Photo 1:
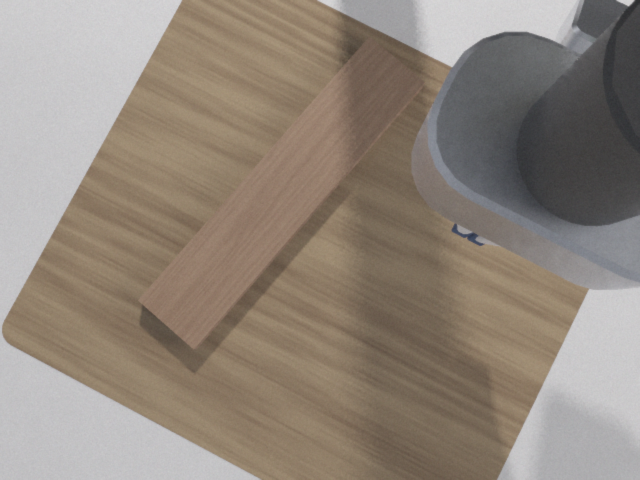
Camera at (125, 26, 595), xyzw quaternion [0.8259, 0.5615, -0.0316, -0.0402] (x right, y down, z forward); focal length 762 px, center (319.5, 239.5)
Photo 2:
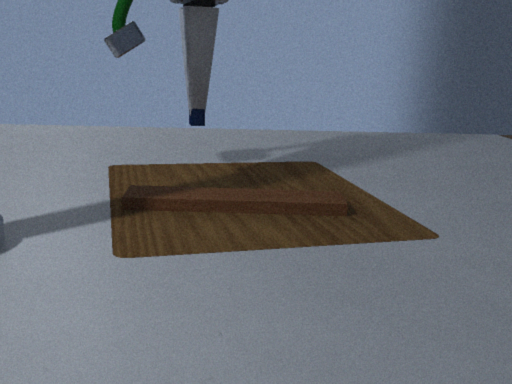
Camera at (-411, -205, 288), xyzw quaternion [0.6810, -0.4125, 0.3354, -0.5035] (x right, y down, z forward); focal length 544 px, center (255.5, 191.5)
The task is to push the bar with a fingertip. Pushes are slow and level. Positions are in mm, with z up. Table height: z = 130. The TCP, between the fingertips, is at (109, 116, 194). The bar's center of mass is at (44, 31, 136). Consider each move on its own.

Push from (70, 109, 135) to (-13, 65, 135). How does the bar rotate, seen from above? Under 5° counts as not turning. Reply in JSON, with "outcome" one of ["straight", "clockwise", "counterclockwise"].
{"outcome": "counterclockwise"}

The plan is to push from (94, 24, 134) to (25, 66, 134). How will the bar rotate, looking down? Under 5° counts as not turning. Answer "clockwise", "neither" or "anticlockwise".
anticlockwise

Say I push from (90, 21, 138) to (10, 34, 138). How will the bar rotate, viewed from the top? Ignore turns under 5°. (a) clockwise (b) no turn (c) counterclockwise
a

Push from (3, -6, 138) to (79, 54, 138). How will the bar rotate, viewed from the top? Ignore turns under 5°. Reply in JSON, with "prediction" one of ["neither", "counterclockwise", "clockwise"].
{"prediction": "counterclockwise"}

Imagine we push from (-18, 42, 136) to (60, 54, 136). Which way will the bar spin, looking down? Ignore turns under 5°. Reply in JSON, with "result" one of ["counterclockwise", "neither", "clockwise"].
{"result": "clockwise"}

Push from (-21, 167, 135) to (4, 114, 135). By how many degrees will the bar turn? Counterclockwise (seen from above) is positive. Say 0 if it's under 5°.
0

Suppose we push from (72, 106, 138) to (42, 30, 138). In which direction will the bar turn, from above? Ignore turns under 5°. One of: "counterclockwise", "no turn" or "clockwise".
counterclockwise

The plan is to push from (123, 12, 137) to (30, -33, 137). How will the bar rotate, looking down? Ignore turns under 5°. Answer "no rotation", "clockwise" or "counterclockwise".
clockwise

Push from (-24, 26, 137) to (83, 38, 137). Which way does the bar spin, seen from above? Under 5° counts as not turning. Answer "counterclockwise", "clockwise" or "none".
clockwise

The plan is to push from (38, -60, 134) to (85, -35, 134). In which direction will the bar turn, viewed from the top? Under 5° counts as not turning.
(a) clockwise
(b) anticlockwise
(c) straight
b

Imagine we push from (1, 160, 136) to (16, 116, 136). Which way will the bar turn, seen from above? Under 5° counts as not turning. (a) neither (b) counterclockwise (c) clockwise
a

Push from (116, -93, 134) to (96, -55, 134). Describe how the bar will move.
It slides along with almost no turn.

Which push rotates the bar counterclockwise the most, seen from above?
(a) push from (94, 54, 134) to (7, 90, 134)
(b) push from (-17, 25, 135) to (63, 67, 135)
(a)

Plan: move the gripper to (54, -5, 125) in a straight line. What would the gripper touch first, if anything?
The bar
